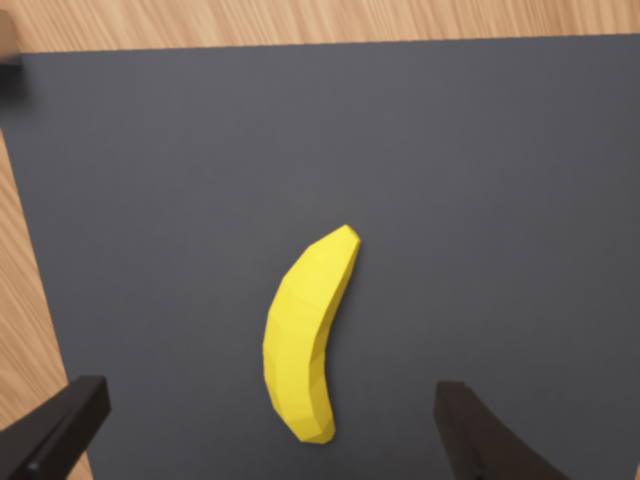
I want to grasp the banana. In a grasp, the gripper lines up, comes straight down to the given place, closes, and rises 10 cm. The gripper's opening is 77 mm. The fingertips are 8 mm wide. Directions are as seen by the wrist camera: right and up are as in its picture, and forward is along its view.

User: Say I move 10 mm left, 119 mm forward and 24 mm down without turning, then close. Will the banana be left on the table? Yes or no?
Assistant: No

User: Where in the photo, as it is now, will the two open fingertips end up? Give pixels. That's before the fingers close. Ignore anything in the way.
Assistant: (204, 356) and (353, 358)

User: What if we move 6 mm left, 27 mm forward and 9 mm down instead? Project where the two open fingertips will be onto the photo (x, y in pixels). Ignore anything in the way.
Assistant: (133, 389) and (388, 393)

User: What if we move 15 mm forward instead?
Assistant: (136, 375) and (419, 379)

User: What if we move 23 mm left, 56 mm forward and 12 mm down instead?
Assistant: (123, 371) and (332, 374)

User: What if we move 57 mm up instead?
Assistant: (110, 153) and (434, 159)

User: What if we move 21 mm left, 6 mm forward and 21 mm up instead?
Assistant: (38, 301) and (343, 306)
